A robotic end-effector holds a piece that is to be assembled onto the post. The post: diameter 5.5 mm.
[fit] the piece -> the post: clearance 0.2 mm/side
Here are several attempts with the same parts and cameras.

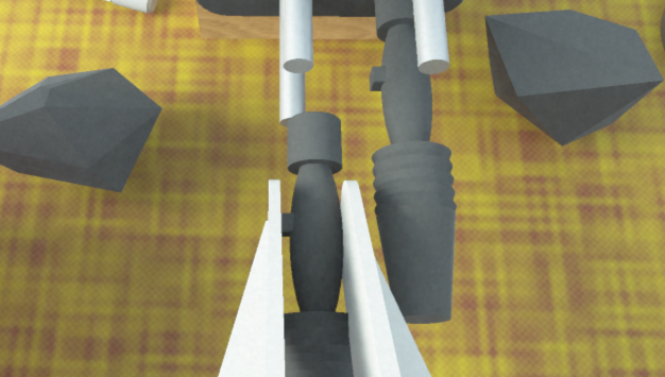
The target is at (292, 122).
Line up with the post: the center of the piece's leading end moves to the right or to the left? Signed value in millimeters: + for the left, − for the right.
4.4
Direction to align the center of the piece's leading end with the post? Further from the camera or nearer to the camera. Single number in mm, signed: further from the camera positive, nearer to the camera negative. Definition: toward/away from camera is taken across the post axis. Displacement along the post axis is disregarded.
1.2
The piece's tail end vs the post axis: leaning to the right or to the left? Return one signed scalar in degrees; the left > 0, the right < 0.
0
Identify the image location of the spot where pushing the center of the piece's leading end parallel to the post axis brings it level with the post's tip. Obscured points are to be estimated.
(313, 119)
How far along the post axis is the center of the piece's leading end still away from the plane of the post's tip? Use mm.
0.3 mm

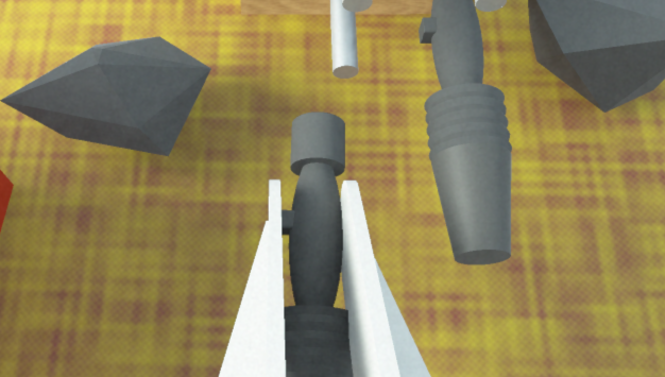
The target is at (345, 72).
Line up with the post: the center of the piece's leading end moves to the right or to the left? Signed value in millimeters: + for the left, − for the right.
-6.0
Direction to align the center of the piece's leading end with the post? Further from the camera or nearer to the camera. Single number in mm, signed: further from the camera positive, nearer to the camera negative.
-1.7
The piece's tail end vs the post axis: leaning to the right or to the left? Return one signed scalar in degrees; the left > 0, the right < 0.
2
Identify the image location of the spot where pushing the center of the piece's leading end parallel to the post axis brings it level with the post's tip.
(317, 77)
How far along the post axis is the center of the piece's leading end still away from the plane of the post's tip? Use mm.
11.2 mm

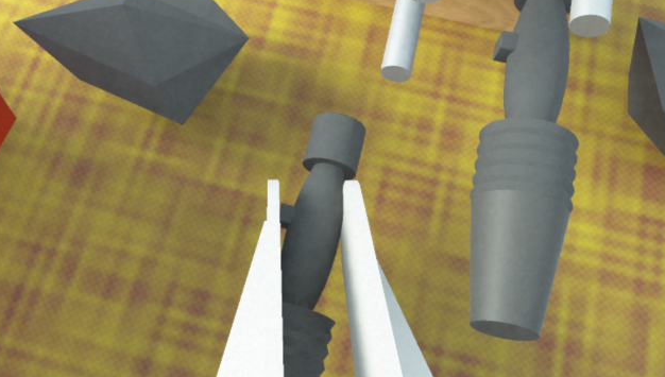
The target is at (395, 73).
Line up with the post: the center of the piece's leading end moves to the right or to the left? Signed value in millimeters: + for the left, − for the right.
-8.2
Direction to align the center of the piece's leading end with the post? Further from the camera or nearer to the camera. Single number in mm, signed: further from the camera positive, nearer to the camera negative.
-22.4
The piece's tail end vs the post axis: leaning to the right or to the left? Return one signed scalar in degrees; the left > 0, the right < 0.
0
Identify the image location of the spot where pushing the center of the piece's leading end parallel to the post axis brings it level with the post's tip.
(341, 120)
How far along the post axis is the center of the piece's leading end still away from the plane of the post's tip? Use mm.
1.0 mm

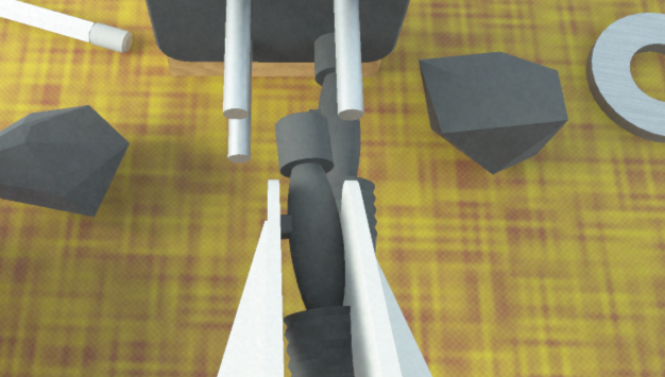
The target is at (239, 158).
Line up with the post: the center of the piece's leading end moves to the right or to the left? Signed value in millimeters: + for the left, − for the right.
13.8
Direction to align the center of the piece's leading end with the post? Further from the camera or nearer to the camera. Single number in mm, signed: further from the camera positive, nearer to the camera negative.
24.5
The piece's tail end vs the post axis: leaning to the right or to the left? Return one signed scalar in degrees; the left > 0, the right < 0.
-6
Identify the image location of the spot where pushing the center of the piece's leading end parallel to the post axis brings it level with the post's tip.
(301, 113)
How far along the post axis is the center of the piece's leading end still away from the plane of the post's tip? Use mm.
2.2 mm

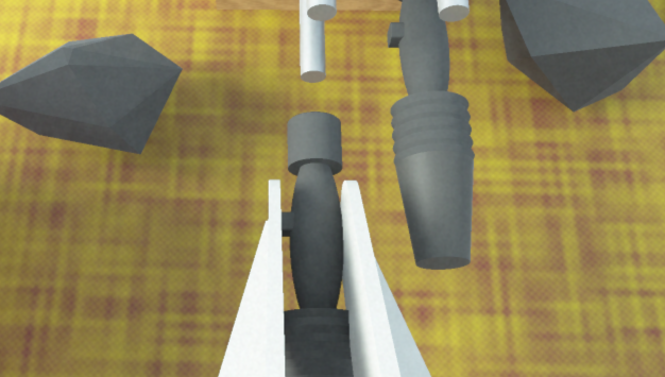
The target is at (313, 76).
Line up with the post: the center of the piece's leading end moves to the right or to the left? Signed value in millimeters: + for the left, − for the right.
0.0
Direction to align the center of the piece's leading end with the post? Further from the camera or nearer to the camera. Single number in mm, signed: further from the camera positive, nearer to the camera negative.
0.0
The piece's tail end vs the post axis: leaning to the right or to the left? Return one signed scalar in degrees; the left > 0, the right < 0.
0
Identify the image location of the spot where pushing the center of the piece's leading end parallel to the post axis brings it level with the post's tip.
(313, 76)
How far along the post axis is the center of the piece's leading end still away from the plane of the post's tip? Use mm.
10.9 mm

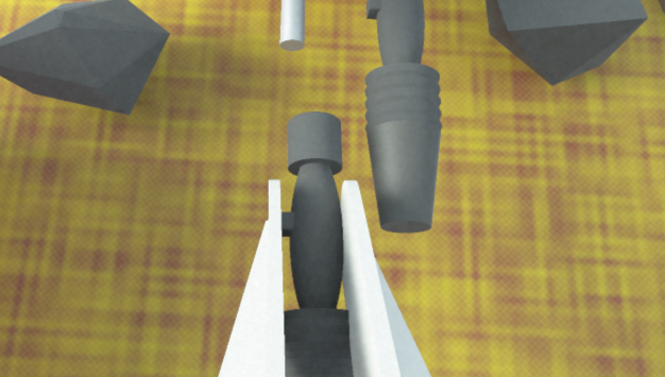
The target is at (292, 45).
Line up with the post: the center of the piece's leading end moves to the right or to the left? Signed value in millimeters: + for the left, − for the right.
5.1
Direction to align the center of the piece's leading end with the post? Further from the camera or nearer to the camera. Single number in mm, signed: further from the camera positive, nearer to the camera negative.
3.6
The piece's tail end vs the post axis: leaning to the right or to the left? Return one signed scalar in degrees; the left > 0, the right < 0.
-2
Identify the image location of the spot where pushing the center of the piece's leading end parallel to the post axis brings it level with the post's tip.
(315, 37)
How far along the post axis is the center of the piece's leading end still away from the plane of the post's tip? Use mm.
19.9 mm

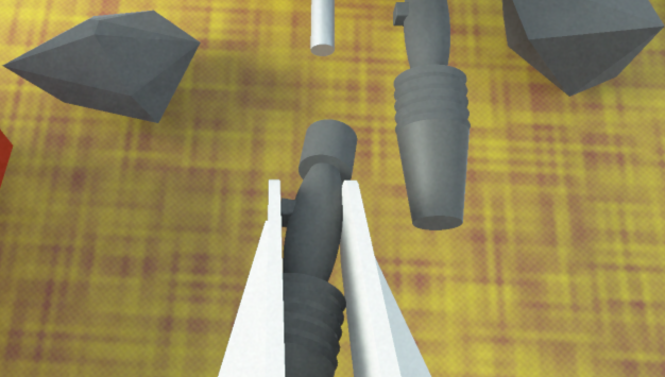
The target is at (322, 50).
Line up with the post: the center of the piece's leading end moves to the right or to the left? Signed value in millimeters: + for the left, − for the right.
2.1
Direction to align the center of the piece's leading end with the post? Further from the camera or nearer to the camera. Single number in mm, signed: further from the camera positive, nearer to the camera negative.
2.3
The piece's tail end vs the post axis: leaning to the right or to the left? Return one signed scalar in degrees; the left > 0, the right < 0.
8
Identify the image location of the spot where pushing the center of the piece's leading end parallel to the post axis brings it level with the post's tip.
(331, 44)
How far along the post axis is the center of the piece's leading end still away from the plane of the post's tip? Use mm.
22.8 mm

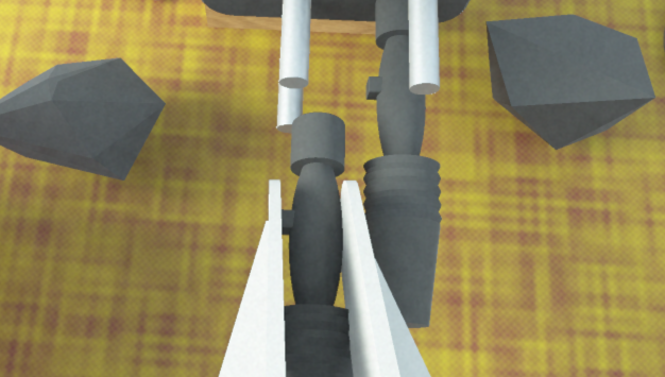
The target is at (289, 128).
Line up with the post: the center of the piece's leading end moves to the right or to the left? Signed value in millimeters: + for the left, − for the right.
6.2
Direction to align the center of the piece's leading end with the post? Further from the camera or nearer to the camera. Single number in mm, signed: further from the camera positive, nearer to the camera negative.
5.4
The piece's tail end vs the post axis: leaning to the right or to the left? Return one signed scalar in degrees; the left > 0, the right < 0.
0
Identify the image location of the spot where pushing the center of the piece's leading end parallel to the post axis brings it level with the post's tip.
(318, 120)
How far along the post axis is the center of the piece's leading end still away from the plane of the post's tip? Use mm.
0.8 mm
